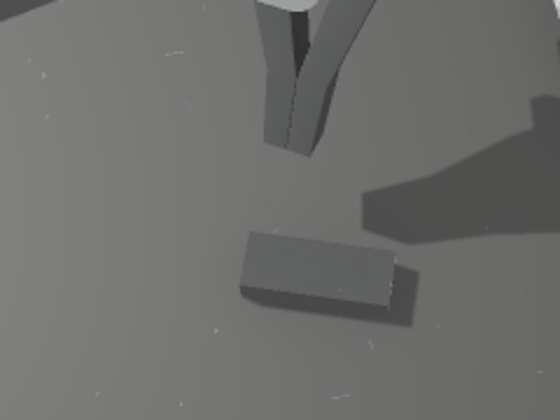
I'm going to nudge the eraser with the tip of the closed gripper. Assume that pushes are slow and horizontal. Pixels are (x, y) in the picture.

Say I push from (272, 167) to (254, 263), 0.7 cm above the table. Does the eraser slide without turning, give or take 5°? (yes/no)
no

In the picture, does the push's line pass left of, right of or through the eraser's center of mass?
Left of it

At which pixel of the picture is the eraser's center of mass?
(318, 274)

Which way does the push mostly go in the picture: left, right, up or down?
down
